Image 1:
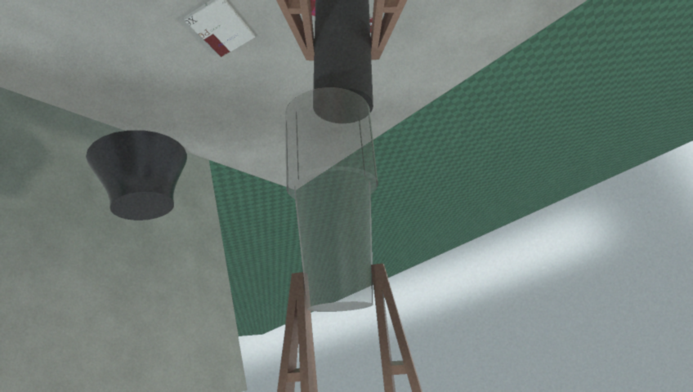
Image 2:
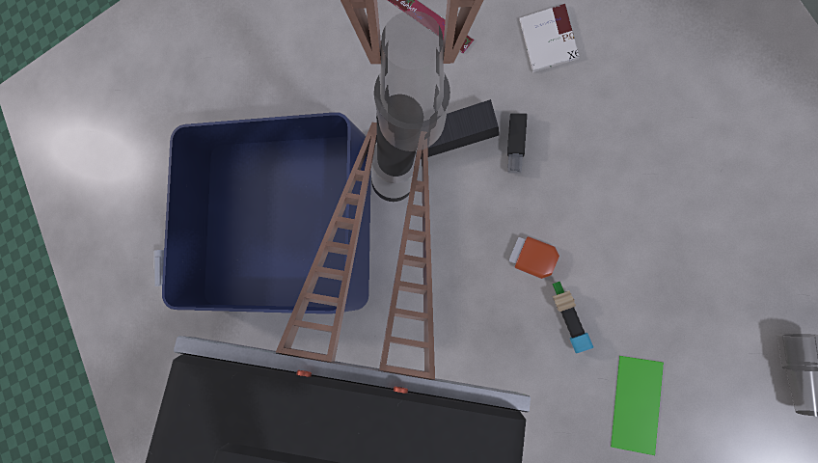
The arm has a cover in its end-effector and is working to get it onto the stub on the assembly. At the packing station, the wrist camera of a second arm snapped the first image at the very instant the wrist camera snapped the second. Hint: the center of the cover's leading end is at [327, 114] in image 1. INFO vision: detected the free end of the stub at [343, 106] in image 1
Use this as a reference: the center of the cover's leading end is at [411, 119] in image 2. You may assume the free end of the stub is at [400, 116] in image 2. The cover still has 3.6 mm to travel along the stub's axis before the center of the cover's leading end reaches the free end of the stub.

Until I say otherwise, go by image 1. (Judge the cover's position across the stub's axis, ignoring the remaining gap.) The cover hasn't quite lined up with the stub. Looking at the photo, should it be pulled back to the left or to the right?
It should be pulled back to the right.
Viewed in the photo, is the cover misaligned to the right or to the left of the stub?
Left
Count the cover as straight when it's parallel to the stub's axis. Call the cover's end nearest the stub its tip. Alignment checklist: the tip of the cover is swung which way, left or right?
left
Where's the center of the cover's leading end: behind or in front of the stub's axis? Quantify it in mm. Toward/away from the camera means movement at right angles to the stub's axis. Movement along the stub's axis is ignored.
1 mm in front
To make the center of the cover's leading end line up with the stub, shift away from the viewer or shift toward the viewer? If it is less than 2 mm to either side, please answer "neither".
neither
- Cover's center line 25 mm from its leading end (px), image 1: [332, 193]
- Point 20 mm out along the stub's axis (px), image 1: [343, 168]
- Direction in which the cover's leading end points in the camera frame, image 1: [-0.07, -0.93, 0.37]
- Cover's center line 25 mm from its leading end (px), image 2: [412, 90]
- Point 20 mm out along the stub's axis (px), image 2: [402, 93]
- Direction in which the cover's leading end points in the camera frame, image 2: [0.02, 0.10, 0.99]
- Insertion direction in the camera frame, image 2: [-0.04, 0.11, 0.99]
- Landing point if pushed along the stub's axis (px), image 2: [411, 122]
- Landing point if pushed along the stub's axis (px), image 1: [327, 103]
